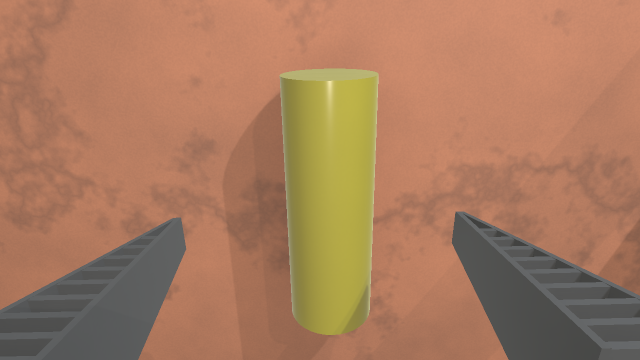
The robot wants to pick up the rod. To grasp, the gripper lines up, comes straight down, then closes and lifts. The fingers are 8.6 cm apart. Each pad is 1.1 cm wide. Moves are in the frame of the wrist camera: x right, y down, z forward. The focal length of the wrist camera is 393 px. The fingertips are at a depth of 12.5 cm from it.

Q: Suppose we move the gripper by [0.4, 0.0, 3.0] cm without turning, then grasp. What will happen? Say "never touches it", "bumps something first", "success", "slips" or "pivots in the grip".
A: success

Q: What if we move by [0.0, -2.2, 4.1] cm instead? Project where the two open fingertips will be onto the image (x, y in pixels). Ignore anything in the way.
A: [217, 168] and [420, 164]

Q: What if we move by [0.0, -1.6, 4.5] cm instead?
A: [219, 181] and [418, 177]
